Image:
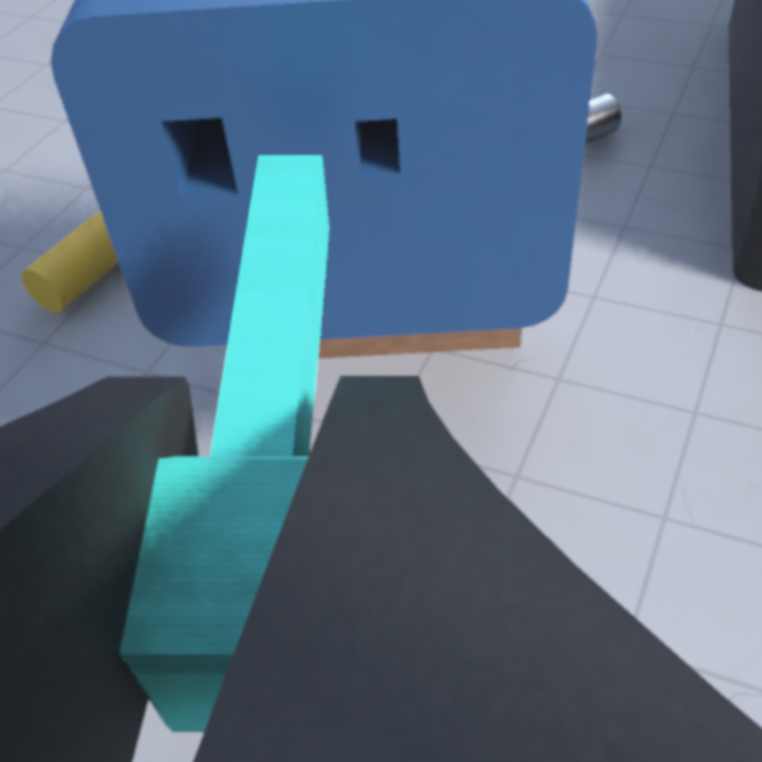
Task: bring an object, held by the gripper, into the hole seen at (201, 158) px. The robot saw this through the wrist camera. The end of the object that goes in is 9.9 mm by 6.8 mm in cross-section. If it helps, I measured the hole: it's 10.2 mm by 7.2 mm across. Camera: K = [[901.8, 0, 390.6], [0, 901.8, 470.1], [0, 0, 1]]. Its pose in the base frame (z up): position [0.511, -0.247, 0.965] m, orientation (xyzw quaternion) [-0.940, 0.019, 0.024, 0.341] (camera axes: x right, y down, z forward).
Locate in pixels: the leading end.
(295, 193)

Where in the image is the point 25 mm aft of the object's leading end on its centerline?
(275, 357)

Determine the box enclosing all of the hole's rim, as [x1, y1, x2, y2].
[161, 117, 238, 197]

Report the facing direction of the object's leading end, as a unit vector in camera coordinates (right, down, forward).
[0.02, -0.81, 0.58]

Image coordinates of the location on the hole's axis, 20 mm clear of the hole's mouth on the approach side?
(179, 261)

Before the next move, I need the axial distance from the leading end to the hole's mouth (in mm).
10

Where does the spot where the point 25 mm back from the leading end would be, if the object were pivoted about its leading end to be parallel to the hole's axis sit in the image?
(282, 343)

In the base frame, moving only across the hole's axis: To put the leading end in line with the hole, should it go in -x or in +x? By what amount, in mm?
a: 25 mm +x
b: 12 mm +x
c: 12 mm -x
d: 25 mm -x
c

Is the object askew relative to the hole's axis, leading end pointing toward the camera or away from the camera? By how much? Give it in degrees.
5° toward

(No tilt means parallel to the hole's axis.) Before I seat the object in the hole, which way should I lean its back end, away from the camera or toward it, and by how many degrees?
Toward the camera, by 5 degrees.

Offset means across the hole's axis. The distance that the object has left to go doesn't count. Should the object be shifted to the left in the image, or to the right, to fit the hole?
It should be shifted to the left.

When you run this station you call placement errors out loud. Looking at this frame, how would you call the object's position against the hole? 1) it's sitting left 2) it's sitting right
2

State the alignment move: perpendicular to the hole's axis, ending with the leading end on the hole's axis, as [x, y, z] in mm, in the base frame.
[-12.0, 0.0, -0.7]

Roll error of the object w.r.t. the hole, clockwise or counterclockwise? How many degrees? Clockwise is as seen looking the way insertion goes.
2° clockwise

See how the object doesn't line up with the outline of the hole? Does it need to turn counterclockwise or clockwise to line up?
counterclockwise

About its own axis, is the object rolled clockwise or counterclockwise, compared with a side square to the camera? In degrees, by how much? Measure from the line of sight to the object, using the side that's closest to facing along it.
12° counterclockwise

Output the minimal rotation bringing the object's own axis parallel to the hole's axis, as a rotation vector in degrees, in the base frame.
[-4, 0, 2]

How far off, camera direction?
4 mm too close to the camera.

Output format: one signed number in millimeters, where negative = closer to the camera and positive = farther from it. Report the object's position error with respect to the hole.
-4

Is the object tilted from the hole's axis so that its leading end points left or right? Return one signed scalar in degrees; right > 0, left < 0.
1

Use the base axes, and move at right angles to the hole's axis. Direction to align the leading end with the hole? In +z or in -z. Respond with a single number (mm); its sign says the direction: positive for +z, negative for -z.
-1
